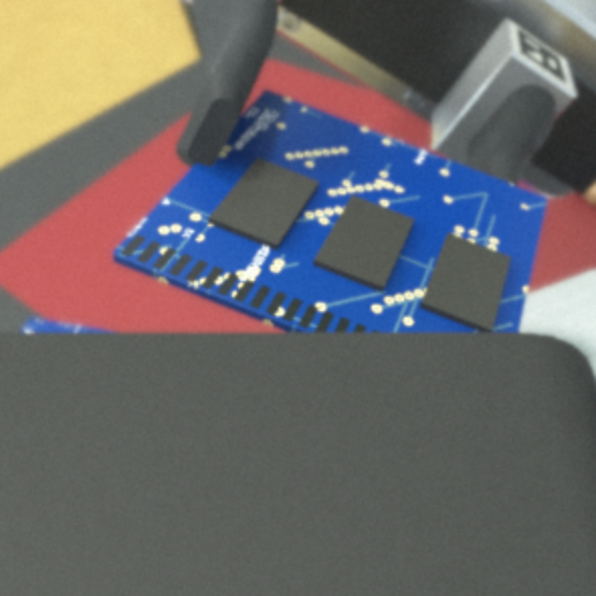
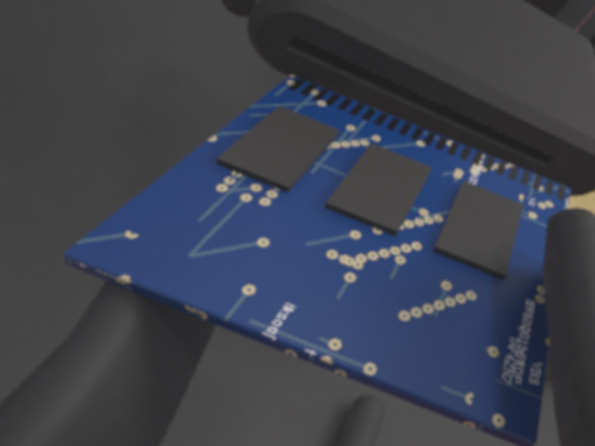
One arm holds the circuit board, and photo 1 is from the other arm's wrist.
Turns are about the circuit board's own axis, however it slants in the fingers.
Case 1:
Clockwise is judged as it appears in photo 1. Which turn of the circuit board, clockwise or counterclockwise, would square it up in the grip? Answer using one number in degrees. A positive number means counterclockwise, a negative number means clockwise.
-19

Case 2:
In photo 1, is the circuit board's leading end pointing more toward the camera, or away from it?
Toward

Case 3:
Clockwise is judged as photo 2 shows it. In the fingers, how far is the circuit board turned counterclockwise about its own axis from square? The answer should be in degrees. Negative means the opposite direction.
-19

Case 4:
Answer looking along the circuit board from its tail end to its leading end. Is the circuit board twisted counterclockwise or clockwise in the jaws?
Clockwise
